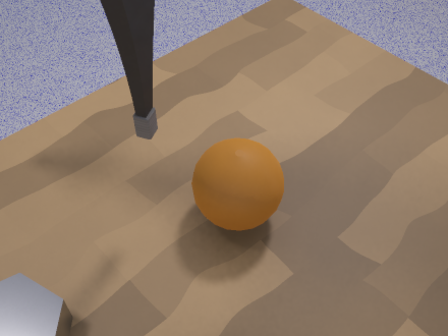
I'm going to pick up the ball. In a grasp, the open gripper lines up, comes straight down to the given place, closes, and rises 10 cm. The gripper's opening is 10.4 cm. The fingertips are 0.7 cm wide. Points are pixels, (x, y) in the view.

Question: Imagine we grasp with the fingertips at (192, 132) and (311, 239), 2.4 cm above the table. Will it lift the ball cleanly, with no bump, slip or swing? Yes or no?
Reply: Yes
